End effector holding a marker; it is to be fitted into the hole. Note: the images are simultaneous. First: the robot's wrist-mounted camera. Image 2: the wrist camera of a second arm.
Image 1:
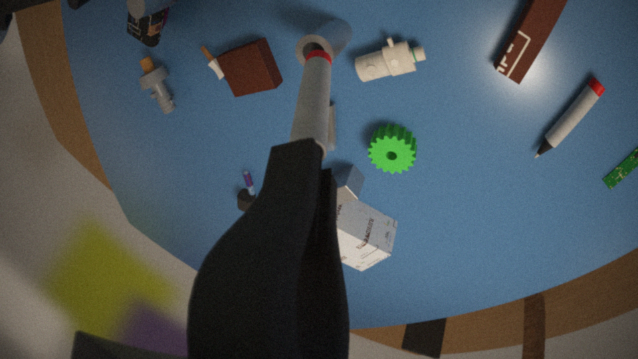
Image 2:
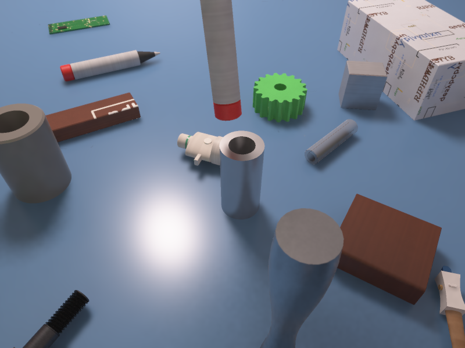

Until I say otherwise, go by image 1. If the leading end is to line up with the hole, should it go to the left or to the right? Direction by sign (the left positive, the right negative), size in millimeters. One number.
9.2
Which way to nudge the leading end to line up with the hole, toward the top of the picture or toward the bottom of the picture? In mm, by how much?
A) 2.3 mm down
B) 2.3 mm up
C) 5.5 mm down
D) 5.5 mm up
A
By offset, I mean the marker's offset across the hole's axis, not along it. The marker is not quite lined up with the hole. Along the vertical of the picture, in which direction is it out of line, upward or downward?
Upward
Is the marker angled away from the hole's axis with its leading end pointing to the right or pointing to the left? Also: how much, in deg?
16 degrees left
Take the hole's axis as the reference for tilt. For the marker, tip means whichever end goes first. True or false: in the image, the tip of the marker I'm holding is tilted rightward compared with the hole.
False
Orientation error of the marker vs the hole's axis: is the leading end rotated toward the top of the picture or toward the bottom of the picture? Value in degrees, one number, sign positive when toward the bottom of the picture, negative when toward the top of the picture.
-6
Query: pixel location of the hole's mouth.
(313, 53)
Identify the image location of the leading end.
(318, 60)
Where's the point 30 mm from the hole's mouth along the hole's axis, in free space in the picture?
(294, 70)
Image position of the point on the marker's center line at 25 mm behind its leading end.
(315, 82)
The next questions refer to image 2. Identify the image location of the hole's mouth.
(242, 145)
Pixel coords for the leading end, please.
(228, 116)
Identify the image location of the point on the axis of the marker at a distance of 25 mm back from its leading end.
(223, 71)
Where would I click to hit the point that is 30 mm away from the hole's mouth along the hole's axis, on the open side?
(243, 101)
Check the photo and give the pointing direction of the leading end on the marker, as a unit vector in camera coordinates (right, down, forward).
[0.10, 0.86, 0.50]
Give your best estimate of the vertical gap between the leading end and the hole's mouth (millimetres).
16.4
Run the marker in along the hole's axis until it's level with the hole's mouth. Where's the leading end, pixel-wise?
(228, 138)
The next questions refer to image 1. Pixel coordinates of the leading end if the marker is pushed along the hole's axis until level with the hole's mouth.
(327, 51)
